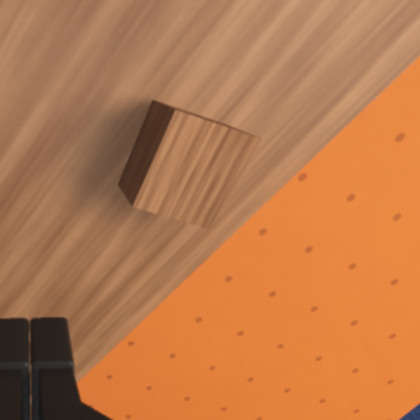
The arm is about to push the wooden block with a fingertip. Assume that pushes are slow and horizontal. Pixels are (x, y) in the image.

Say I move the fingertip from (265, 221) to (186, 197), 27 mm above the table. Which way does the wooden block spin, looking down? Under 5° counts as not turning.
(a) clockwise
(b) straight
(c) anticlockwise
a
